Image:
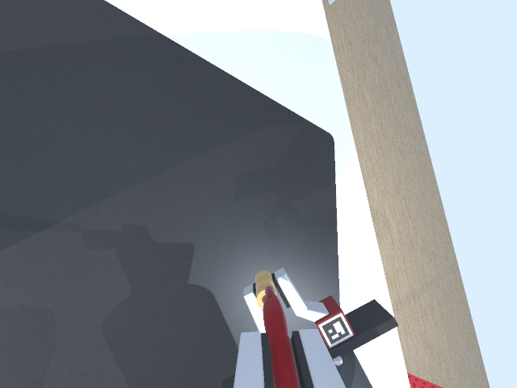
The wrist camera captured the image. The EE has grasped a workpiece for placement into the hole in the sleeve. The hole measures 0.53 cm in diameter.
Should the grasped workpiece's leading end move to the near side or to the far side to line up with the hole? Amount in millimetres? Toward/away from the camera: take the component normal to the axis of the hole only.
far side, 6 mm

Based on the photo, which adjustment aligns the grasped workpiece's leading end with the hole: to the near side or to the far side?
far side
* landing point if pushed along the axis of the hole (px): (269, 288)
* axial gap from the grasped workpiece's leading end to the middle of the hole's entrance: 2 mm
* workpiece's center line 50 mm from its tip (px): (284, 373)
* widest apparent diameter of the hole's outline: 10 px
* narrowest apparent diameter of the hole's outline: 10 px
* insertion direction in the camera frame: [-0.04, -0.06, 1.00]
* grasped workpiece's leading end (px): (269, 289)

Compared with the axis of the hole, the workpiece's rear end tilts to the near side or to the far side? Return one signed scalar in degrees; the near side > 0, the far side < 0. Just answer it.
3
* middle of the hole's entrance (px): (267, 299)
